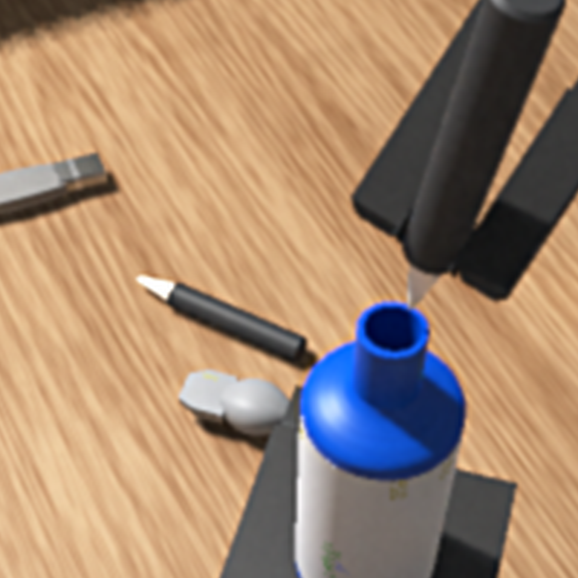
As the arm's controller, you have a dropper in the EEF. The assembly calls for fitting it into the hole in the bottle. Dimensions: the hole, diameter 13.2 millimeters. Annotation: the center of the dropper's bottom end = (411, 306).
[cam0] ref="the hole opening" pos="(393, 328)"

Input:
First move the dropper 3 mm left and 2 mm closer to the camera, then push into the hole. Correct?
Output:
Not yet. Tilt the dropper's back end 8° left and 3° farther from the camera, pivoting on its leading end. Then make that move, and push it straight in.

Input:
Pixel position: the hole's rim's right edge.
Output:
(423, 332)

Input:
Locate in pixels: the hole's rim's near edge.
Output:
(390, 351)

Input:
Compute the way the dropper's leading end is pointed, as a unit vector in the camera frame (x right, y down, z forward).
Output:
[-0.13, 0.53, 0.84]

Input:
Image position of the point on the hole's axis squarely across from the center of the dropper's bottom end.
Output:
(395, 311)

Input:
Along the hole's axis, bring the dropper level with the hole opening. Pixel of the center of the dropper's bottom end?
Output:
(409, 322)
